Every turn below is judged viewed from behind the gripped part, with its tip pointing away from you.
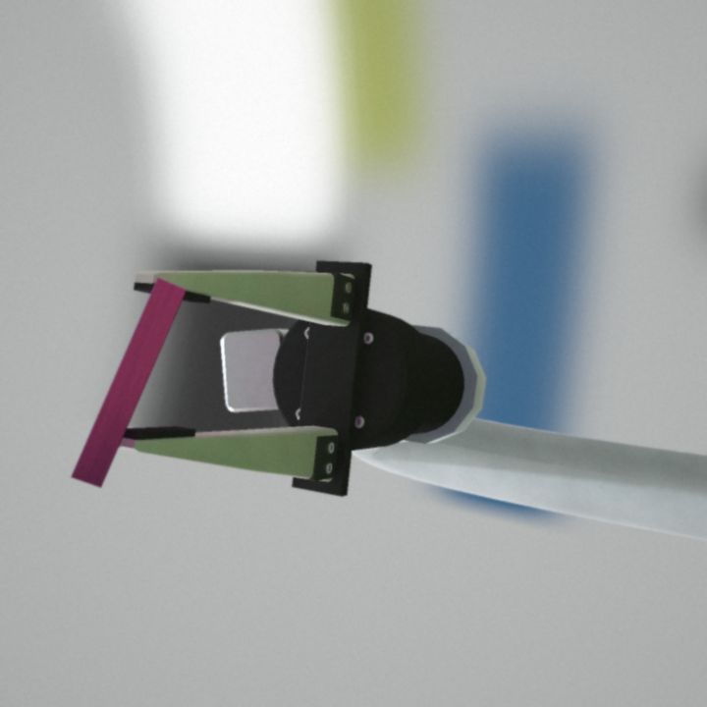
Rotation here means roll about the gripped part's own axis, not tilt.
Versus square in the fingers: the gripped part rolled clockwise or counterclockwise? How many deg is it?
16.4° counterclockwise
